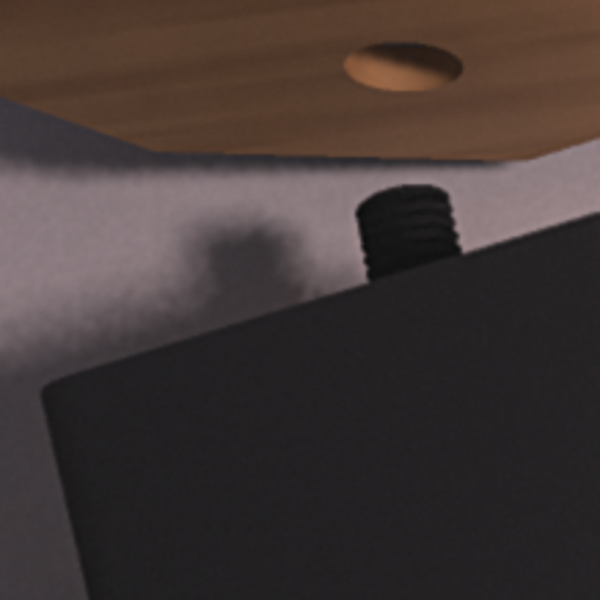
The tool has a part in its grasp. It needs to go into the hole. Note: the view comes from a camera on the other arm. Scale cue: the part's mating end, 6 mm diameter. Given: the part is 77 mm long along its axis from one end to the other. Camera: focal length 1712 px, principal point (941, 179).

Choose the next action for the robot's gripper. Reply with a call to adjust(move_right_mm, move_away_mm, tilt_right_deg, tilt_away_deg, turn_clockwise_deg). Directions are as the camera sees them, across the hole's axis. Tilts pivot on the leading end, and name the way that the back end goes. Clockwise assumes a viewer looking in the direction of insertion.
adjust(0.1, -1.9, -10, 4, 0)
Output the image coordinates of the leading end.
(402, 203)
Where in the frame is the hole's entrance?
(404, 67)
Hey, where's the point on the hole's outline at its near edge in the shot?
(404, 42)
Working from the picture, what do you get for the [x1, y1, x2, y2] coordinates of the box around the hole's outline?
[344, 42, 463, 91]
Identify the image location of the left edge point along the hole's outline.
(344, 65)
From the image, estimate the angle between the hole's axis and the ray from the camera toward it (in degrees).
64
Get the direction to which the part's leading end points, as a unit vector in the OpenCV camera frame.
[-0.29, -0.89, 0.36]
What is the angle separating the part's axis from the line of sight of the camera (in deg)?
65
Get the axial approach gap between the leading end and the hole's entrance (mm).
8.6
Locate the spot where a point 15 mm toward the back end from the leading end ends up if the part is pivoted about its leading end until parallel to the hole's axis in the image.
(400, 438)
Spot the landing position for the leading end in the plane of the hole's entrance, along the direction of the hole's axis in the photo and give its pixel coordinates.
(403, 80)
